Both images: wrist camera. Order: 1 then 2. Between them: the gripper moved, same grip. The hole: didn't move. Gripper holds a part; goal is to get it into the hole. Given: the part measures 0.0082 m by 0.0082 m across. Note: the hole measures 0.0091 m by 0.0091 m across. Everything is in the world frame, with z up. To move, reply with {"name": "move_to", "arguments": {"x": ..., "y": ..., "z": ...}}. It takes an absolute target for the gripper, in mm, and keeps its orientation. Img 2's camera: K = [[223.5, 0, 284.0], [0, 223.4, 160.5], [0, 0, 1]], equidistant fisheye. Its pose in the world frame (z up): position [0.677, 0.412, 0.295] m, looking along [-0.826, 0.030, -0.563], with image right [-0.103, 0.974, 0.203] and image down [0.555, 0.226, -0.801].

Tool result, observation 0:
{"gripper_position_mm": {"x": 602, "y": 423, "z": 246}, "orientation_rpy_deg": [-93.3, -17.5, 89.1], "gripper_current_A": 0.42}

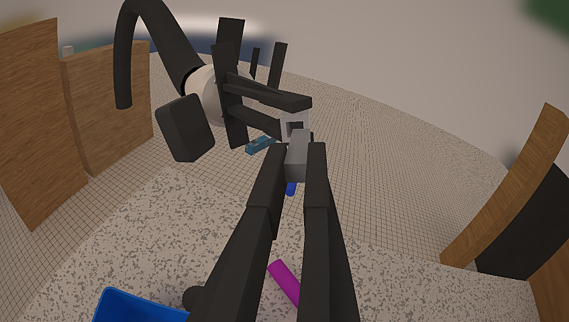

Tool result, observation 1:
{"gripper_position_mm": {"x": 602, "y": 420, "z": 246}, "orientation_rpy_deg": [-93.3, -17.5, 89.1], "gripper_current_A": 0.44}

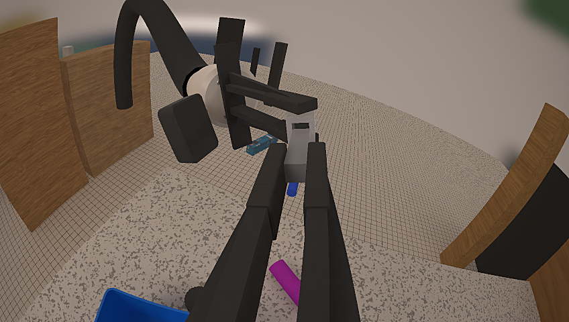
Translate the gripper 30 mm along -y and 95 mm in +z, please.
{"name": "move_to", "arguments": {"x": 602, "y": 390, "z": 341}}
